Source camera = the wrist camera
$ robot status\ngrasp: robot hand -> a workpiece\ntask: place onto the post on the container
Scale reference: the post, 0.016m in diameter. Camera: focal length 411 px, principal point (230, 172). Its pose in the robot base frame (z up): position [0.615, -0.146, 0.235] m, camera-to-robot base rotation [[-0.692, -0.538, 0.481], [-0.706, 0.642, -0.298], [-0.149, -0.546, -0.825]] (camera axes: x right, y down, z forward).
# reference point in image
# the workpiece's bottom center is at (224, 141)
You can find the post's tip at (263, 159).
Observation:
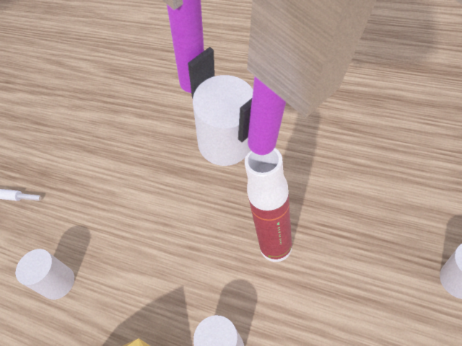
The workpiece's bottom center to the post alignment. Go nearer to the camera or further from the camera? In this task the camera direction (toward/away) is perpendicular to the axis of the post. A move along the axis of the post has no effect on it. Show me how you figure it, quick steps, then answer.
Bottom at (224, 141), post at (263, 159)
Gap along the axis ≈ 14.3 mm
Pushed straight on, it lands at (230, 162)
Its miss has a component of 4.4 px further from the camera
Scale that way ≈ 1.91 px/mm
Offset = 4.4 / 1.91 = 2.3 mm
Final answer: nearer
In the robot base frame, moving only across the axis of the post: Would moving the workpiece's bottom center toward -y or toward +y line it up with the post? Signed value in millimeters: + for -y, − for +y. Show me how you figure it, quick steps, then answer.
Move to the right ≈ 14.0 mm, along [-0.59, -0.81, 0.00]
Move further from the camera ≈ -2.3 mm, along [0.81, -0.59, 0.00]
y: 14.0 × -0.81 + -2.3 × -0.59 = -10.0 mm
Final answer: +10.0
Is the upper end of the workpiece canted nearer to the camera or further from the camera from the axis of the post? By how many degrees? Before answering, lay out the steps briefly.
If it were straight, the workpiece would be seen about 39° from end-on
It's seen about 29° from end-on
Its upper end leans 39 - 29 = 10° nearer to the camera, so its bottom points further from the camera
Final answer: 10° nearer
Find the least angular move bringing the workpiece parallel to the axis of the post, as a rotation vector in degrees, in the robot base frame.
[0, 13, 0]
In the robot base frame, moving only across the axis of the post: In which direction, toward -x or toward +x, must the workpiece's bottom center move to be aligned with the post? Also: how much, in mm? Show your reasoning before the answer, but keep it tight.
Move to the right ≈ 14.0 mm, along [-0.59, -0.81, 0.00]
Move further from the camera ≈ -2.3 mm, along [0.81, -0.59, 0.00]
x: 14.0 × -0.59 + -2.3 × 0.81 = -10.1 mm
Final answer: 10.1 mm -x
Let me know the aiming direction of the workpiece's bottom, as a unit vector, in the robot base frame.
[0.22, 0.01, -0.97]
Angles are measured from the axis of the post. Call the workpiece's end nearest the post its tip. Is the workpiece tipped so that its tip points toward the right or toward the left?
Its tip points toward the left.
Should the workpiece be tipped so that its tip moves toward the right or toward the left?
Its tip should move toward the right.
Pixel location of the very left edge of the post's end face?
(244, 163)
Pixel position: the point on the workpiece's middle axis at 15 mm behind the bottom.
(224, 122)
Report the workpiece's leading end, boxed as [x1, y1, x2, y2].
[197, 119, 251, 165]
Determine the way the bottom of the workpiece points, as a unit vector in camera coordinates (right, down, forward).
[-0.01, 0.42, 0.91]
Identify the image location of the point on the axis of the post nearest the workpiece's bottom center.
(260, 139)
